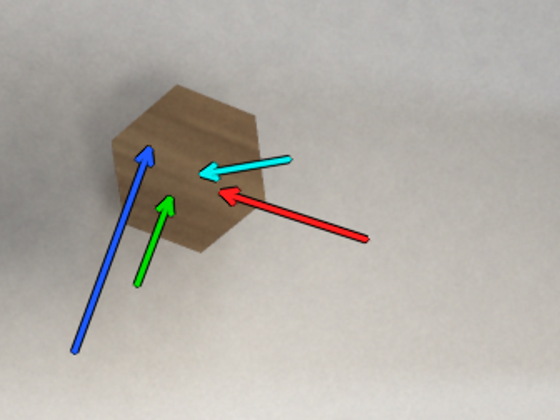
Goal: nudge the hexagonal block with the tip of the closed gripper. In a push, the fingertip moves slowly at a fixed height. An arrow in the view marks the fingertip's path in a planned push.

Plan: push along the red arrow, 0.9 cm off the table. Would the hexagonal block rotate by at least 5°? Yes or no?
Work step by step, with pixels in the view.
The push goes from [365, 239] to [222, 192].
In the view, it goes mostly left.
The center of mass is at [181, 175]. Projected to the push's height, it's at [178, 178].
The push's line passes through the center of mass.
Pushing left, through the center of mass, slides it with almost no turn.
Answer: No
